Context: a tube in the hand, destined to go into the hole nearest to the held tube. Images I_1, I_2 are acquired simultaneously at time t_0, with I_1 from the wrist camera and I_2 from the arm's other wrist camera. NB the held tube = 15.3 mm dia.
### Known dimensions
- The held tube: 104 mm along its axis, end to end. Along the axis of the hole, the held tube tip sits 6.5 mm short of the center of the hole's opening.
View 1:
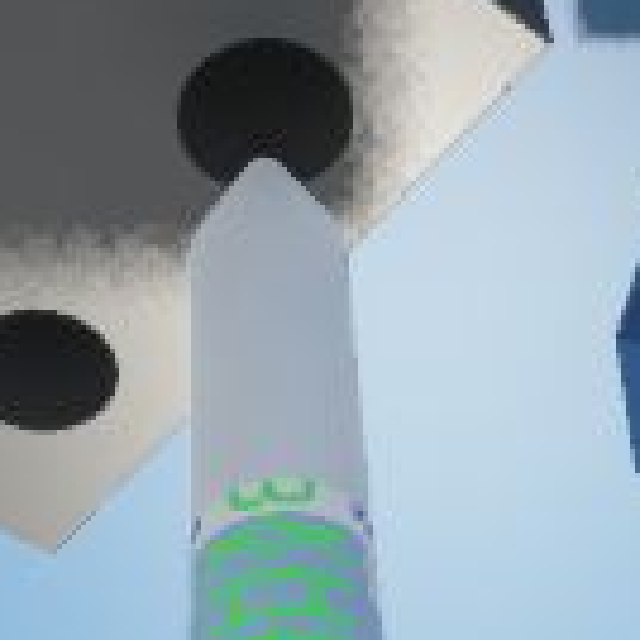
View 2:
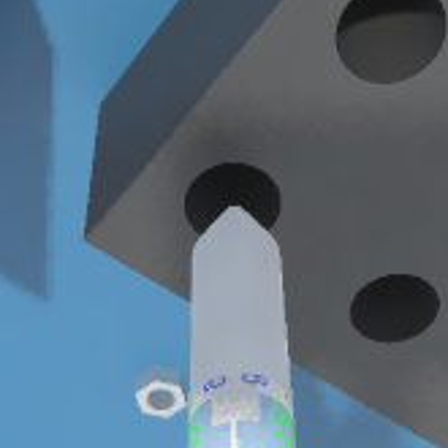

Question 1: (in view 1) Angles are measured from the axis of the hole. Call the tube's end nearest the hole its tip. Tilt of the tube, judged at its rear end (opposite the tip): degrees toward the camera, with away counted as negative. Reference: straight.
-2°
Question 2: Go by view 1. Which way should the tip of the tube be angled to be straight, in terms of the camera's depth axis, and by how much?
Away from the camera, 2°
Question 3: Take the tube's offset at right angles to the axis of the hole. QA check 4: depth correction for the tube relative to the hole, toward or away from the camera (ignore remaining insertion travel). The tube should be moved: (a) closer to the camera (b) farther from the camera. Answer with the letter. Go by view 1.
a
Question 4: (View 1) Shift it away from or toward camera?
Toward
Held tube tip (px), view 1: (264, 173)
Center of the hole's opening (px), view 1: (264, 118)
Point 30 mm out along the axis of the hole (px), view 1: (271, 297)
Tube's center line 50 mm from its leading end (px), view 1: (280, 527)
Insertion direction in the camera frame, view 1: [0.00, -0.72, 0.70]
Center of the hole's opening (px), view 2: (232, 204)
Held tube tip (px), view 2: (234, 214)
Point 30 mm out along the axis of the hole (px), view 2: (236, 308)
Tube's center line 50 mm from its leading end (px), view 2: (240, 403)
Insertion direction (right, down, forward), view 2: [0.00, -0.72, 0.70]
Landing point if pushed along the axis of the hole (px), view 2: (233, 194)
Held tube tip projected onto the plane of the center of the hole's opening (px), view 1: (263, 137)
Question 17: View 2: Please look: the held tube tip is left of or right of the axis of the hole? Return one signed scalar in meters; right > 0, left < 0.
0.0003
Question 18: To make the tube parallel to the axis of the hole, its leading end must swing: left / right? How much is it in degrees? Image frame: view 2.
0 degrees
